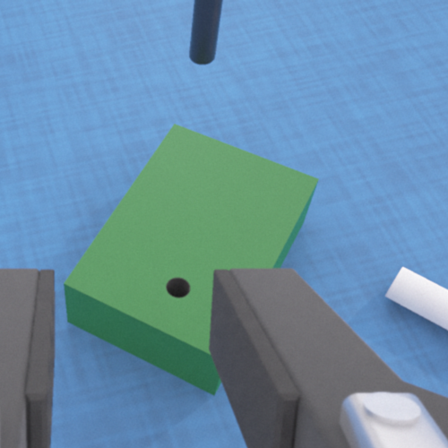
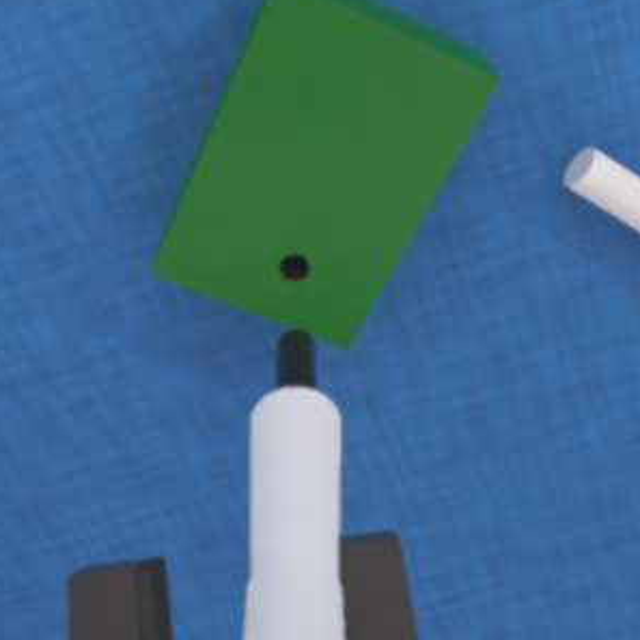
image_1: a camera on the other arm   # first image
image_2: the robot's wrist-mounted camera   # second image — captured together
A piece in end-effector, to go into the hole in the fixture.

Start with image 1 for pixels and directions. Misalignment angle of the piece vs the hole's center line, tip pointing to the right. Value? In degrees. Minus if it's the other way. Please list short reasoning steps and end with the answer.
Tip at [202, 56]
10 mm back along its center line: [207, 5]
If it were straight, that would be at [208, 4]
The difference has a component of 0.6 px to the left
At about 6.73 px/mm, that's 0.6 / 6.73 = 0.1 mm
Its tail end leans asin(0.1 / 10) = 1° that way, so its tip points to the right
Final answer: 1

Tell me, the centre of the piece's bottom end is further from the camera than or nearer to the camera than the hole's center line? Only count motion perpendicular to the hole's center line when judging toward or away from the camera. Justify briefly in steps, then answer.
Image 1: tip at [202, 56], hole at [178, 287]
Image 2: tip at [296, 344], hole at [294, 268]
Let g be the gap along the axis, d the offset away from image 1's camera, and s the offset to the right in image 1
s ≈ -1.2 mm
In image 1 it looks 37.4 mm out along the axis: 0.53 g + 0.85 d + 0.01 s = 37.4
In image 2 it looks 8.4 mm out along the axis: 0.45 g - 0.89 d + 0.08 s = 8.4
Solving: g = 47.4 mm, d = 14.4 mm
Final answer: further
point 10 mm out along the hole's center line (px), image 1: [182, 260]
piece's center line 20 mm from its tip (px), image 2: [295, 459]
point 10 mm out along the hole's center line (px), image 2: [294, 297]
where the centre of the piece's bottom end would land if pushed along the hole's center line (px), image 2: [294, 183]
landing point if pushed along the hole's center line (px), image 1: [180, 229]

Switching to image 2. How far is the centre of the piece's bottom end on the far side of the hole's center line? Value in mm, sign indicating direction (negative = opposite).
-14.6

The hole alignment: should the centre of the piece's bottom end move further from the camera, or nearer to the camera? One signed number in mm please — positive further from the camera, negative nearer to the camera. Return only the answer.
14.6
